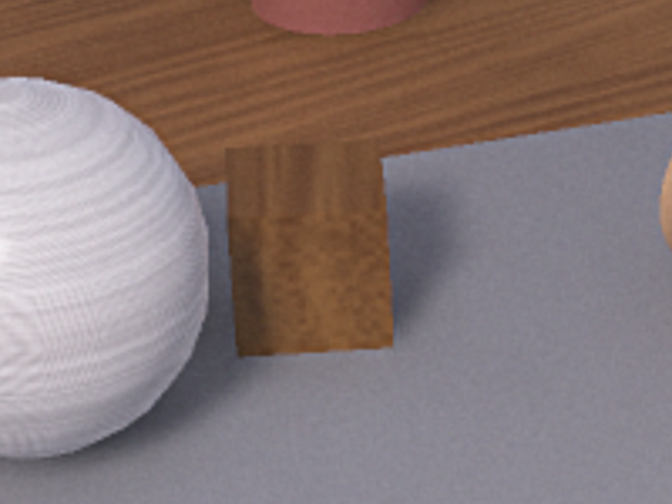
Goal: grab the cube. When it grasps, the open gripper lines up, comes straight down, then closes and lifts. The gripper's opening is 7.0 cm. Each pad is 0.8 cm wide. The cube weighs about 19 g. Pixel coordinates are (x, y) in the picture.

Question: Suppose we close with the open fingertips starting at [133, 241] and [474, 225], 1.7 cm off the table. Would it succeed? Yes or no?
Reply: Yes
